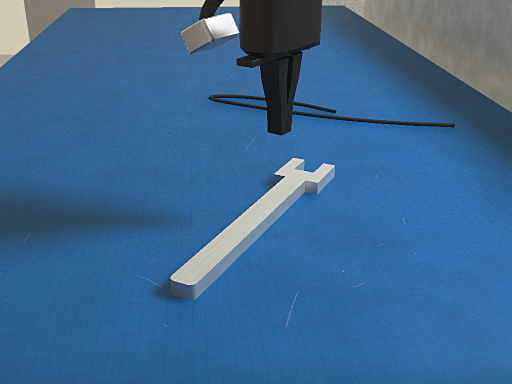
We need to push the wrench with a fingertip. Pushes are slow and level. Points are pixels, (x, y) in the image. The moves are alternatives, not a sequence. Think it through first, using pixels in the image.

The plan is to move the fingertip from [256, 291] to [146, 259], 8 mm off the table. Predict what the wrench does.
Center of mass: [265, 211]
Looking along the push, its line passes 136 mm left of the center of mass.
Pushing on the left turns it clockwise.
Answer: It slides, and turns clockwise by about 20° (seen from above).

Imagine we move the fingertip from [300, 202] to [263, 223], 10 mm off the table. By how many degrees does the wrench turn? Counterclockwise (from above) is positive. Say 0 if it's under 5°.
Center of mass: [265, 211]
Looking along the push, its line passes 18 mm left of the center of mass.
The fingertip meets that side 77° from head-on, so it slides along it, and the force ends up near the center of mass.
Answer: 0

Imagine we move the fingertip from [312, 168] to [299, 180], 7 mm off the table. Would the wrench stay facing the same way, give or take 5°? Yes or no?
Center of mass: [265, 211]
Looking along the push, its line passes 1 mm right of the center of mass.
That leaves almost no lever to turn it.
Answer: Yes

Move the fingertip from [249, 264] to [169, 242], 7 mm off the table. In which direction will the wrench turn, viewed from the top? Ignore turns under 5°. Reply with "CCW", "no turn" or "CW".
Center of mass: [265, 211]
Looking along the push, its line passes 99 mm left of the center of mass.
Pushing on the left turns it clockwise.
Answer: CW

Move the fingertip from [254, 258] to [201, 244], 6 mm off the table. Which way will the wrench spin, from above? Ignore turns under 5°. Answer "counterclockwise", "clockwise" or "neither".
Center of mass: [265, 211]
Looking along the push, its line passes 88 mm left of the center of mass.
Pushing on the left turns it clockwise.
Answer: clockwise
